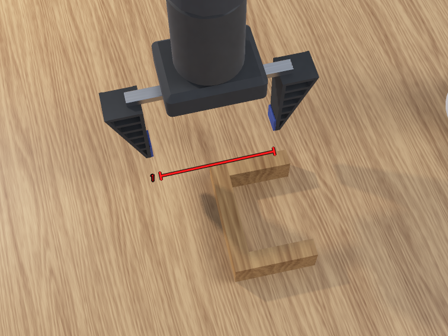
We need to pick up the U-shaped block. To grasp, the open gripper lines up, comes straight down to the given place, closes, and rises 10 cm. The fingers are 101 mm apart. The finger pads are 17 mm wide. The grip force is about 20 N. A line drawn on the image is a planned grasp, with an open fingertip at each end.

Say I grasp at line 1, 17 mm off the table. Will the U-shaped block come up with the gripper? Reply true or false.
false
